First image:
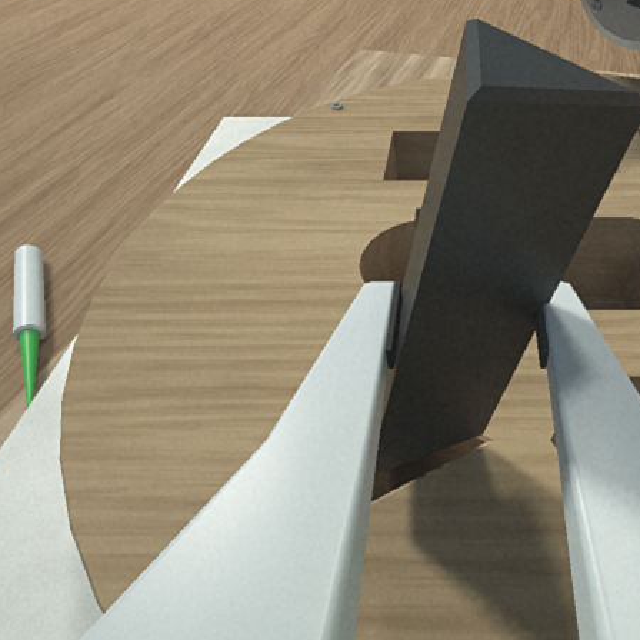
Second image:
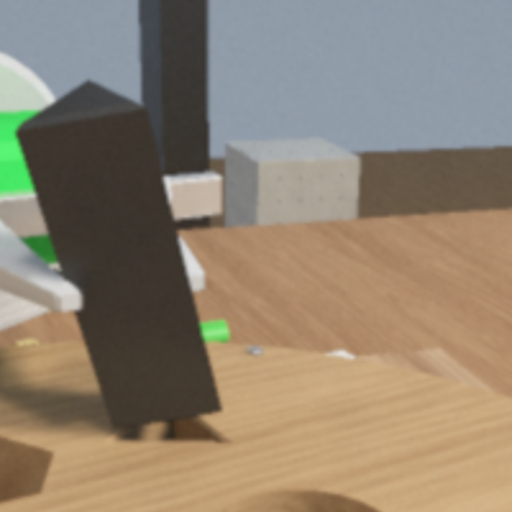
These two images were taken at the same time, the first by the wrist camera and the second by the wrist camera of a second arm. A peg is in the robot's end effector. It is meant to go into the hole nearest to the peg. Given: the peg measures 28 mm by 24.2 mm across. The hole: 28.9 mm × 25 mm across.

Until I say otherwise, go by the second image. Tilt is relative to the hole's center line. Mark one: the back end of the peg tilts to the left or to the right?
left
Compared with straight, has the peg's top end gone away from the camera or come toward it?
Toward
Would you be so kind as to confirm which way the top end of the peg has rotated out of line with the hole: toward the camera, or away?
Toward
